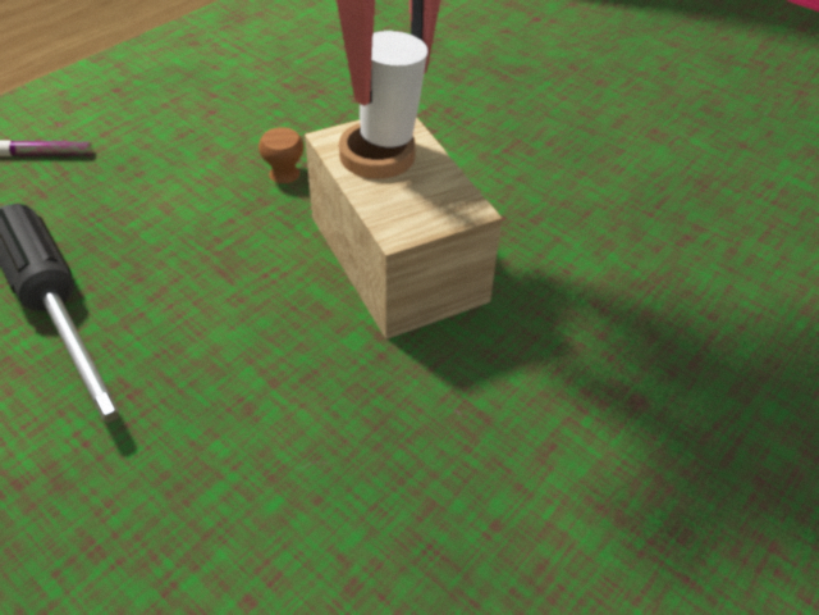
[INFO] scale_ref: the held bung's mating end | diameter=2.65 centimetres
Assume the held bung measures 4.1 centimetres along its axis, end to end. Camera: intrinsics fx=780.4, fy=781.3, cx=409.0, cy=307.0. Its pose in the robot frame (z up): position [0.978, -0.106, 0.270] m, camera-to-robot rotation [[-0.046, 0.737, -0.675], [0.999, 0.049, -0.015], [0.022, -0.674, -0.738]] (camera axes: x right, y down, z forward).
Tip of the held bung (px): [387, 131]
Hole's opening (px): [377, 141]
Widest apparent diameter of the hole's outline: 61 px
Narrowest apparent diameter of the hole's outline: 36 px
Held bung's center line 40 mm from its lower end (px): [393, 49]
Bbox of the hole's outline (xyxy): [346, 124, 407, 160]
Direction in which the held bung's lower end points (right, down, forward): [-0.09, 0.69, 0.72]
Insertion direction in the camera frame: [-0.02, 0.67, 0.74]
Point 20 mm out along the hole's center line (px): [376, 103]
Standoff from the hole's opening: 2.4 mm
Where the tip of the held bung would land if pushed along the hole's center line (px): [387, 135]
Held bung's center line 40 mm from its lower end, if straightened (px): [387, 50]
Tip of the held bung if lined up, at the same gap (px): [377, 137]
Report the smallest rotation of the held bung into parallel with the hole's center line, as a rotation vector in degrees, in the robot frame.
[4, 2, 0]
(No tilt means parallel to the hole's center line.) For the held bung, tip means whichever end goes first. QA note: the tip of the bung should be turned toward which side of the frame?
Right
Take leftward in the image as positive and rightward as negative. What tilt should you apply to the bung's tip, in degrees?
-4°
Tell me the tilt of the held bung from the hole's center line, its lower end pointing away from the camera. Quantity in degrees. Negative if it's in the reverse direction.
-1
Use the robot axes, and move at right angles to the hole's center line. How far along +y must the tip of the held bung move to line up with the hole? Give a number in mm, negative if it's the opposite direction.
-4.2
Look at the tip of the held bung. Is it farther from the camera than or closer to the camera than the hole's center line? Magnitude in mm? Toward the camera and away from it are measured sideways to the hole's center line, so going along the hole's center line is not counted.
Farther, 4.7 mm
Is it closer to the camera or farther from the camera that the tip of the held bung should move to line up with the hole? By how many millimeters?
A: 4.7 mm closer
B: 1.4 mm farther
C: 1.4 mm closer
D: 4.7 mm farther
A
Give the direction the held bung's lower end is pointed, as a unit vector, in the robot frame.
[0.03, -0.06, -1.00]
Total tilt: 4°
